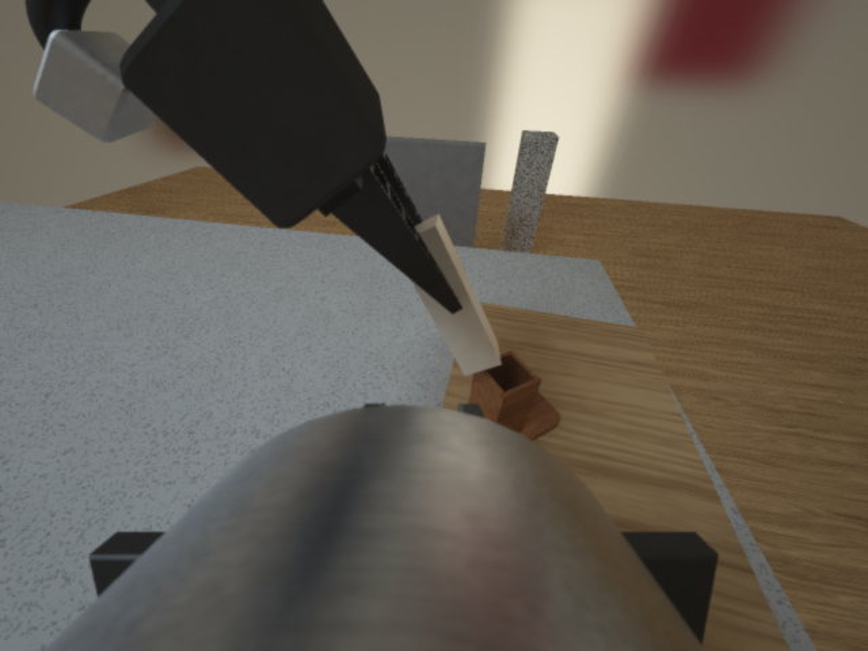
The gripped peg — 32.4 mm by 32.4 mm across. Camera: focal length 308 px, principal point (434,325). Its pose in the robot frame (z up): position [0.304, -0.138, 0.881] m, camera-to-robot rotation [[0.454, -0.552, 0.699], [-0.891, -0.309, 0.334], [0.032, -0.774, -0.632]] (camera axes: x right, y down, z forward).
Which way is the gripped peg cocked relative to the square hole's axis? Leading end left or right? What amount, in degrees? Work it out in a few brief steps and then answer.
Leading end at (481,358)
50 mm back along its center line: (458,312)
If it were straight, that would be at (490,312)
The difference has a component of 31.1 px left
At about 1.28 px/mm, that's 31.1 / 1.28 = 24.3 mm
Its back end leans asin(24.3 / 50) = 29° that way, so its leading end points right
So: right, 29°

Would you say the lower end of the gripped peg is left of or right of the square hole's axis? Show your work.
Leading end at (481,358), square hole at (507,371)
Gap along the axis ≈ 11.4 mm
Pushed straight in, it lands at (480,367)
Its miss has a component of 28.0 px left
Scale that way ≈ 1.15 px/mm
Offset = 28.0 / 1.15 = 24.3 mm
So: left

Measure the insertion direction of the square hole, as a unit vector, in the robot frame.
[0.00, 0.00, -1.00]

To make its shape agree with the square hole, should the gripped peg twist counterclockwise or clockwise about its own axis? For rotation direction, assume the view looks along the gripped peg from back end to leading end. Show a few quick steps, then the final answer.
Across its leading end, its midline runs from (464,363) to (499,352)
Matched to the square hole, that would run from (467,369) to (495,347)
So it's rolled about 31° clockwise
So: counterclockwise

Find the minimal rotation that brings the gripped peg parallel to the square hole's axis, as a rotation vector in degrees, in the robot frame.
[29, 5, 0]

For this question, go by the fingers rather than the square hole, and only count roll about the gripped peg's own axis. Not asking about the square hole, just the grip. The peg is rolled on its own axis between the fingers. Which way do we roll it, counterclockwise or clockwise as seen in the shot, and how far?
Counterclockwise, 7°

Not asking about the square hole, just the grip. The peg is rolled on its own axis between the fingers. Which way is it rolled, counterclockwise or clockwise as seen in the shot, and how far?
Clockwise, 7°

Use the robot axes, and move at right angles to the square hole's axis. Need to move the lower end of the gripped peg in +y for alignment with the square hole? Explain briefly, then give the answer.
Move right ≈ 24.4 mm, along [0.16, -0.99, 0.00]
Move away from the camera ≈ 2.6 mm, along [0.99, 0.16, 0.00]
y: 24.4 × -0.99 + 2.6 × 0.16 = -23.7 mm
So: no

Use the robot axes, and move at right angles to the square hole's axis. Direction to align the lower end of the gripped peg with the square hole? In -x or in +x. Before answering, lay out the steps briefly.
Move right ≈ 24.4 mm, along [0.16, -0.99, 0.00]
Move away from the camera ≈ 2.6 mm, along [0.99, 0.16, 0.00]
x: 24.4 × 0.16 + 2.6 × 0.99 = 6.5 mm
So: +x

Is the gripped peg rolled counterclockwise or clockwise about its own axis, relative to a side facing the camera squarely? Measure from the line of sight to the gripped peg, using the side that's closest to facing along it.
clockwise

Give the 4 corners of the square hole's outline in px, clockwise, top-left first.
(481,365), (510,354), (535,378), (504,392)

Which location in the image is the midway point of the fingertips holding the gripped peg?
(451,291)

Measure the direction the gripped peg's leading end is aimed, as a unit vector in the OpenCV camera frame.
[0.44, 0.77, 0.46]
